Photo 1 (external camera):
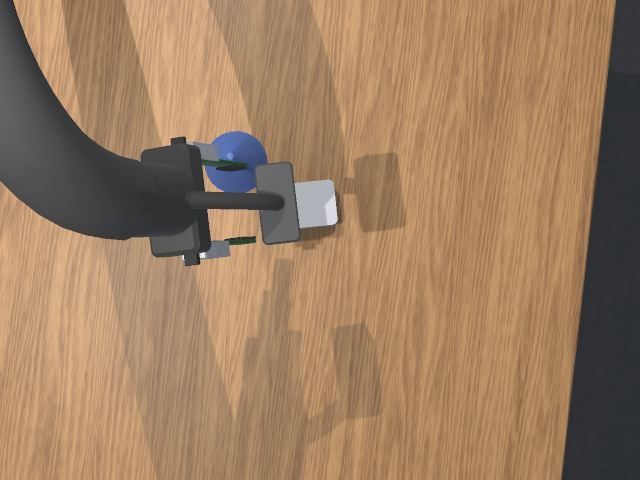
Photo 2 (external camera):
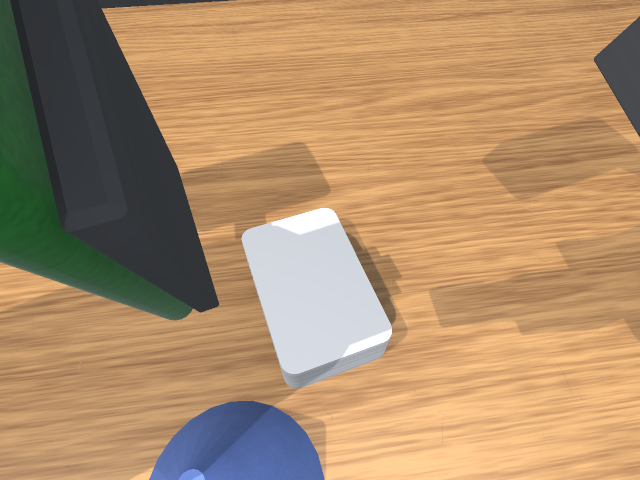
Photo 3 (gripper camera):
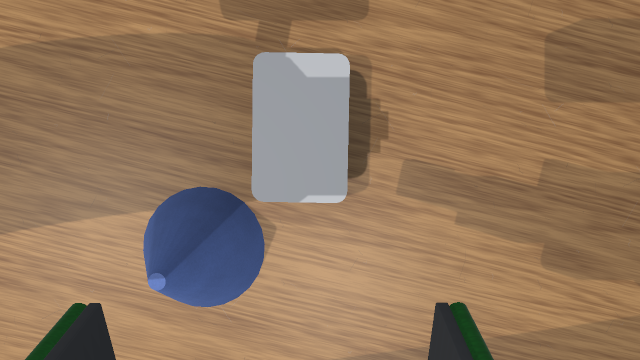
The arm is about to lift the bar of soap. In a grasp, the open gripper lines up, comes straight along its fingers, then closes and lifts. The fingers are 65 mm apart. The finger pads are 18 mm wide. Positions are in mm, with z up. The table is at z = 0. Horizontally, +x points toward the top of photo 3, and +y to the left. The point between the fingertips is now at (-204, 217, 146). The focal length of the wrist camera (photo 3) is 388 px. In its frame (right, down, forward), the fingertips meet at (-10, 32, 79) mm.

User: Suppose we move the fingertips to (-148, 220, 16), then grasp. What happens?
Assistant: It's held firmly, and lifts cleanly.
